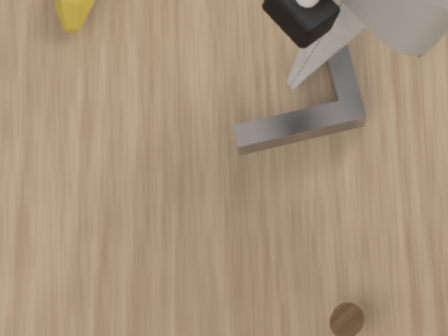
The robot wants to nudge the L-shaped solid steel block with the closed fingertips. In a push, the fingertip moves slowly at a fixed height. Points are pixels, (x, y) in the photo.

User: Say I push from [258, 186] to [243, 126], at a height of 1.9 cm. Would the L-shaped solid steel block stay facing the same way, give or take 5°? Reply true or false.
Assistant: false
